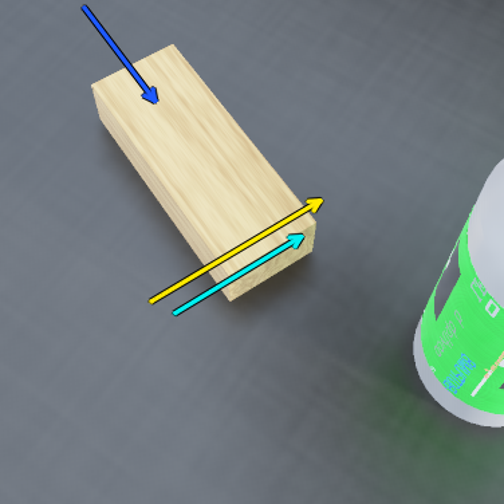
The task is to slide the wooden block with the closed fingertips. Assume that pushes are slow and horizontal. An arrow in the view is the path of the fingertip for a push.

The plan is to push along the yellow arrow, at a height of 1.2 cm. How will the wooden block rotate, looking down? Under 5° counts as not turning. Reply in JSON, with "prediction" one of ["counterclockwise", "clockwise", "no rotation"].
{"prediction": "counterclockwise"}
